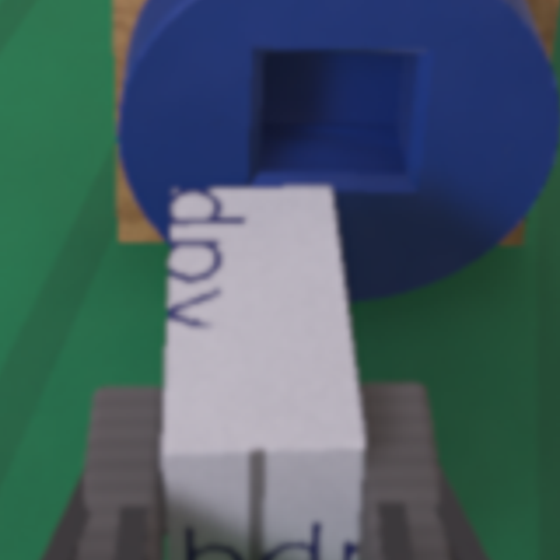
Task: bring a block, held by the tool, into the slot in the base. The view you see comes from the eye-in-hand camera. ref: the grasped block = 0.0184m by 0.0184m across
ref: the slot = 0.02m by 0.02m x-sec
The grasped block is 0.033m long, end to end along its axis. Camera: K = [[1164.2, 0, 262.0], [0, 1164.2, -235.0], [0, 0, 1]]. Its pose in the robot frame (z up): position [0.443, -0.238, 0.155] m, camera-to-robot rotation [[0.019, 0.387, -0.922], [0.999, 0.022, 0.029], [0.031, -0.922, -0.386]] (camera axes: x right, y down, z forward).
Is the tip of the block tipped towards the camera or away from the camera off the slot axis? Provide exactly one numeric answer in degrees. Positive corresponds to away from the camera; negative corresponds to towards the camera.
0

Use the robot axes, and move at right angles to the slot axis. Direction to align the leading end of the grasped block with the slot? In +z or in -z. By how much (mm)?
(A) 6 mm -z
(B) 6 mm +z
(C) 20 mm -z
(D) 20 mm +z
B

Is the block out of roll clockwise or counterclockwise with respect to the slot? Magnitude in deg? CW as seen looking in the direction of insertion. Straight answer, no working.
1° counterclockwise

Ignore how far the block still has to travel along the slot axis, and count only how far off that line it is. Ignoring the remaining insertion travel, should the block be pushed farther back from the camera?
No.

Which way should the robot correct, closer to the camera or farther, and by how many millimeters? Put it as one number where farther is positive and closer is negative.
-5 mm

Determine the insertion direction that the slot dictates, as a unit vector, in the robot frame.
[-1.00, 0.00, 0.00]

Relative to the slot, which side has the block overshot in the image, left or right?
Left

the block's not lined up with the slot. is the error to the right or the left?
to the left

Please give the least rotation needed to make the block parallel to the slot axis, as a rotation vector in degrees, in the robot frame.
[0, 0, -1]

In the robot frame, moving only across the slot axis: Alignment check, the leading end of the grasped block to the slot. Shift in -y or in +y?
+y
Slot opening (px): (337, 122)
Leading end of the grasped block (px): (251, 247)
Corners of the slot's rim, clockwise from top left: (264, 58), (420, 60), (407, 182), (259, 181)
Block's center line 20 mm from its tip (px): (258, 395)
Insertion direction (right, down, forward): [-0.02, -0.39, 0.92]
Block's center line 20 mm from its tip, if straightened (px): (253, 395)
